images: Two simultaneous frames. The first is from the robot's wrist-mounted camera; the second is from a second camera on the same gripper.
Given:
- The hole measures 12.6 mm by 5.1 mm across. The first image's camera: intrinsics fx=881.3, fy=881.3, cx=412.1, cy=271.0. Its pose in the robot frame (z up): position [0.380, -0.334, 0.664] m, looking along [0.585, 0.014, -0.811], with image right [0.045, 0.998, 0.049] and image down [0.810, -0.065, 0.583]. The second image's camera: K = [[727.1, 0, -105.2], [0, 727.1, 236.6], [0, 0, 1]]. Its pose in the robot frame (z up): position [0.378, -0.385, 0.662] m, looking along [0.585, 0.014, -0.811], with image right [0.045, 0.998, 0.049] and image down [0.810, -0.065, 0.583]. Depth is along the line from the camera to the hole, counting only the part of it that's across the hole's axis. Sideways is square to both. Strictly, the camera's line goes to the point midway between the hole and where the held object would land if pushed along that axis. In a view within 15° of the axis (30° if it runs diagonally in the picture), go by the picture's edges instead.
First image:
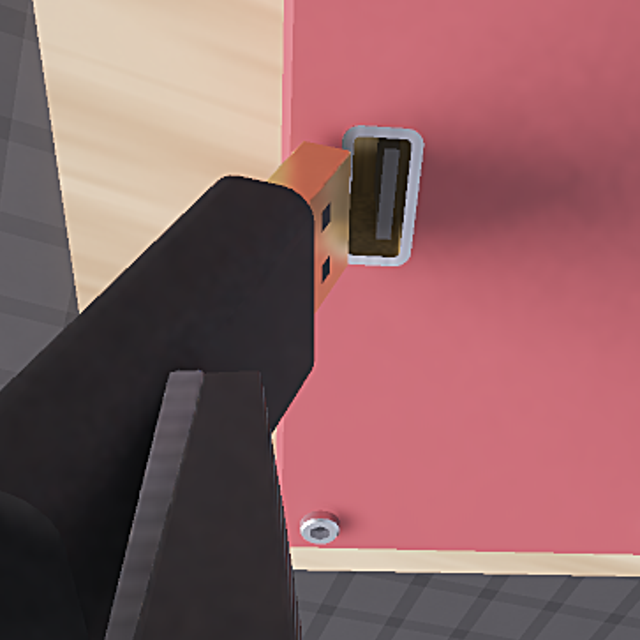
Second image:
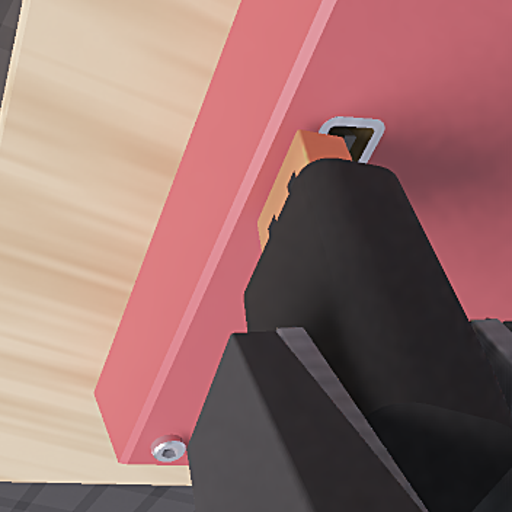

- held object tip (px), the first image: [326, 204]
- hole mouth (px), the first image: [377, 199]
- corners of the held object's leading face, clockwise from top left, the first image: [302, 139], [352, 149], [348, 265], [303, 254]
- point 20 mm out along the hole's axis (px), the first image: [382, 341]
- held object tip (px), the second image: [297, 182]
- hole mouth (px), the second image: [327, 177]
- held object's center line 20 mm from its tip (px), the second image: [328, 294]
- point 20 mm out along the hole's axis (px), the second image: [447, 294]
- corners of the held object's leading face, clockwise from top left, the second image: [297, 127], [344, 136], [298, 232], [256, 223]
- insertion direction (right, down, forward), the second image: [-0.05, -0.58, 0.81]
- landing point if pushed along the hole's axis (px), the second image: [289, 172]
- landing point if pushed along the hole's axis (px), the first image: [327, 193]

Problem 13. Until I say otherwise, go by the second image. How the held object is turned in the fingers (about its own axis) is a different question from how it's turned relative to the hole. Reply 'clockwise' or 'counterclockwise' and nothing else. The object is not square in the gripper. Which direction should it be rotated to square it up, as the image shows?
counterclockwise

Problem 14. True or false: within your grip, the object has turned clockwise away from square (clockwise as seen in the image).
True

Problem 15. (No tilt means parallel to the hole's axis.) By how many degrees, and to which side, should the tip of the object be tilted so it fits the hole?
12.2° to the left

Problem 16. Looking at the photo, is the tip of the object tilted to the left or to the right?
To the right.

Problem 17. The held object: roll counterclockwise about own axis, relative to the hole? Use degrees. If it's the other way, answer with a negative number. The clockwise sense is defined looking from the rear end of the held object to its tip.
2.0

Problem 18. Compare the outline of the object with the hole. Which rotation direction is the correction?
Clockwise

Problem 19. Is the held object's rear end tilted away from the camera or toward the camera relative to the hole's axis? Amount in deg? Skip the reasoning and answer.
toward, 16.5°

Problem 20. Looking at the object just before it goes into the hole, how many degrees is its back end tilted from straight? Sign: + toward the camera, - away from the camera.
+16.5°

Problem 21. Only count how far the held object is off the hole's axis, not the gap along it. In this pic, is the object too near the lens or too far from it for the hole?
Too near

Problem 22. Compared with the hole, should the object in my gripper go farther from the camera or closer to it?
It should go farther from the camera.

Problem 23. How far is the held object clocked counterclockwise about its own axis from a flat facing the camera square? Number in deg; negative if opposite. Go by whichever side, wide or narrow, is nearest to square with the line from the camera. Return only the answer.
-31.6

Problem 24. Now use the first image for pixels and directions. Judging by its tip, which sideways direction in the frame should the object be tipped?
Left

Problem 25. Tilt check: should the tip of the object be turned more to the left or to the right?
left
